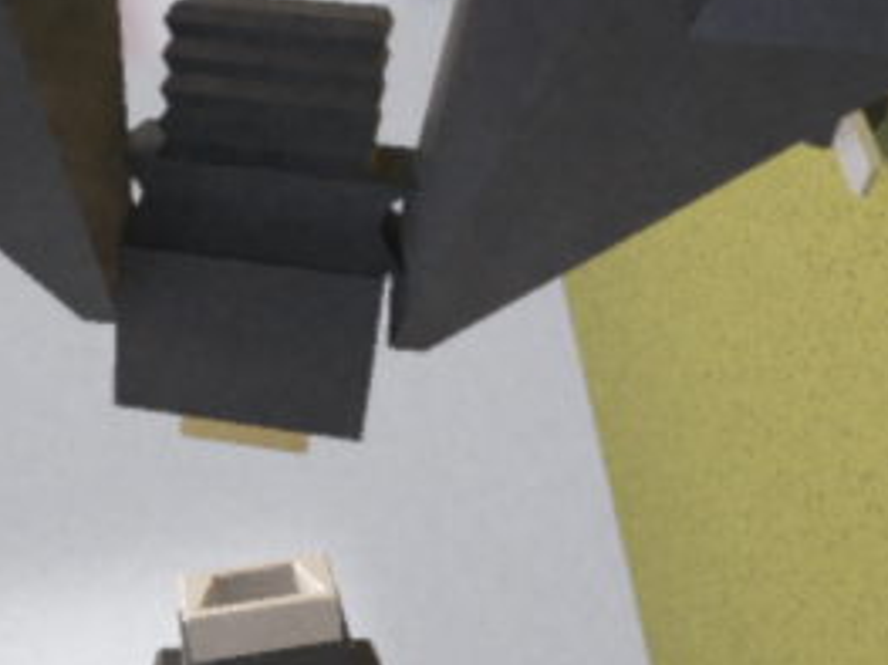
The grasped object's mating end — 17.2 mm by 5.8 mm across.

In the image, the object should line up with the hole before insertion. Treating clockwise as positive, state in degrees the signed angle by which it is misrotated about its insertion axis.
+16°

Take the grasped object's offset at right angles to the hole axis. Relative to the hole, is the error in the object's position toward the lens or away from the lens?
Toward the lens

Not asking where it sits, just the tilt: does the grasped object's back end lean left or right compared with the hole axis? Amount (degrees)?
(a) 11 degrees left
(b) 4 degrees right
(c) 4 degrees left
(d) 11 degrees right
d

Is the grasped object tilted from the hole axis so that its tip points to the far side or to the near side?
near side

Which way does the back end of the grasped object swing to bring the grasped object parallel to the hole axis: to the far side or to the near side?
near side
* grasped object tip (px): (246, 436)
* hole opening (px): (257, 583)
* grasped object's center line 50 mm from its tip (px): (281, 55)
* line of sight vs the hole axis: 47 degrees
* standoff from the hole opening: 28.4 mm
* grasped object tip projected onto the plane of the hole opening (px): (266, 592)
